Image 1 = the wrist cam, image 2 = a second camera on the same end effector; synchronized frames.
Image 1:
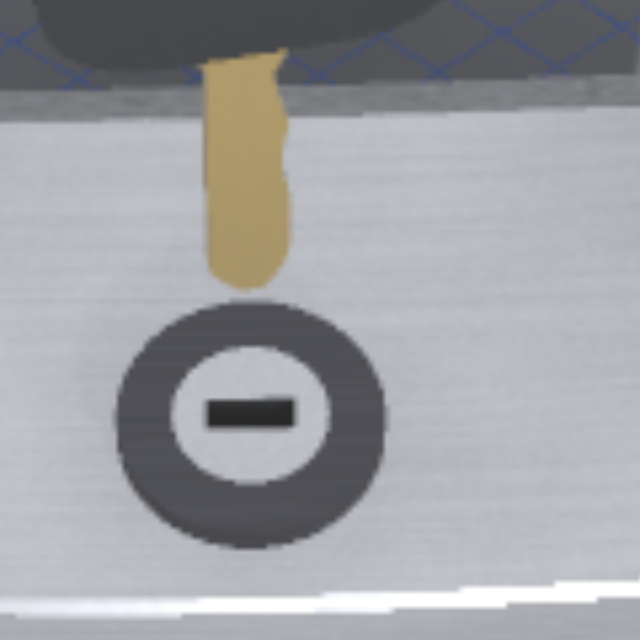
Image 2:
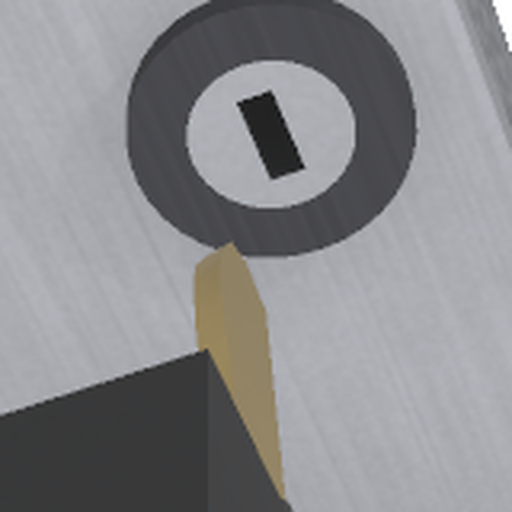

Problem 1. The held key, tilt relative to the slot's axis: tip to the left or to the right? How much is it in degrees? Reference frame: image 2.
left, 1°
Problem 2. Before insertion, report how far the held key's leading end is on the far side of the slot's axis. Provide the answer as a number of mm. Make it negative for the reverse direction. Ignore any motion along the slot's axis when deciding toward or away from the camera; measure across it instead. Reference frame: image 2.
0.9
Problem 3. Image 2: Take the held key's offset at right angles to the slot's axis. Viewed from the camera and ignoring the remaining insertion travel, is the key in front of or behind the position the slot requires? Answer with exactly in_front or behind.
behind
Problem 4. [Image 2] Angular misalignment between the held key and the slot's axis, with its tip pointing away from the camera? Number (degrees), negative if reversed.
2
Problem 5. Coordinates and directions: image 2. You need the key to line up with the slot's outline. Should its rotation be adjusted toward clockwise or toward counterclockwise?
It should be adjusted toward clockwise.
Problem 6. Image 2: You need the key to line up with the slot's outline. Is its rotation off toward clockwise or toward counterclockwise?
It's off toward counterclockwise.
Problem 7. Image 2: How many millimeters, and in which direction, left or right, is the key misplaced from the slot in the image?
3.6 mm, left
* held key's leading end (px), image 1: (250, 277)
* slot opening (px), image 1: (250, 414)
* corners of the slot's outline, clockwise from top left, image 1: (205, 399), (295, 397), (296, 428), (205, 430)
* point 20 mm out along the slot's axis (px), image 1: (246, 277)
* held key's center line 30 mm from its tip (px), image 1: (252, 30)
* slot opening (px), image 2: (271, 135)
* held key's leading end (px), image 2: (226, 258)
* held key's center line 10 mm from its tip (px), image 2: (232, 347)
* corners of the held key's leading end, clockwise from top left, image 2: (205, 255), (231, 241), (246, 262), (221, 276)
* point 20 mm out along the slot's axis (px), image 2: (283, 294)
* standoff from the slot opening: 14.3 mm
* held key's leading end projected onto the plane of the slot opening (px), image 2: (223, 149)
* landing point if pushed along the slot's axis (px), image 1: (252, 373)
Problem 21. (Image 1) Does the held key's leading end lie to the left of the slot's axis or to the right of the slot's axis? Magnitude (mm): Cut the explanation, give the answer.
right, 0.3 mm
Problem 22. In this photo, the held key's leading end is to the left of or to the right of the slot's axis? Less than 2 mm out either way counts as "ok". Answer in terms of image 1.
ok
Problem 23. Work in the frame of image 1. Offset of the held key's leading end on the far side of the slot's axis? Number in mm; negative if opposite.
3.7
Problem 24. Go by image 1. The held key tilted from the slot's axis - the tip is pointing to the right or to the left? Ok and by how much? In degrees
left, 1°
